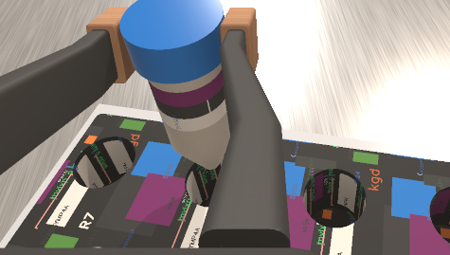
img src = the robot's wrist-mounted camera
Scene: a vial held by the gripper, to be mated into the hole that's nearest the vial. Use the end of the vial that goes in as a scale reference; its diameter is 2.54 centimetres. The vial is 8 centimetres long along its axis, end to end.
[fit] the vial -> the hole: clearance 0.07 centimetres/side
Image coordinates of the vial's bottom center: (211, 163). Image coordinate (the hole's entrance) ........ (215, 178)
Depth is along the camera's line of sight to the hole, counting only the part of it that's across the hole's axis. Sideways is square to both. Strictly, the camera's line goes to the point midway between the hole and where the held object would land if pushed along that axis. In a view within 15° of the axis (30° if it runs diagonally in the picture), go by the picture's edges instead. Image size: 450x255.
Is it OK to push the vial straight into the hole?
Yes. It's lined up and straight, so push it straight in.
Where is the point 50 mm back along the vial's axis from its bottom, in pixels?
(190, 82)
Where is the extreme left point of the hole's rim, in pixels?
(185, 189)
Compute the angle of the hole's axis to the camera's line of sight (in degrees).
33 deg
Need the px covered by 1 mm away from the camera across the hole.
2.0
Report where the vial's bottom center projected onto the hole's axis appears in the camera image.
(211, 163)
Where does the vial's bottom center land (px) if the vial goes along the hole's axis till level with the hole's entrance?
(215, 177)
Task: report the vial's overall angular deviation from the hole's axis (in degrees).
0 deg
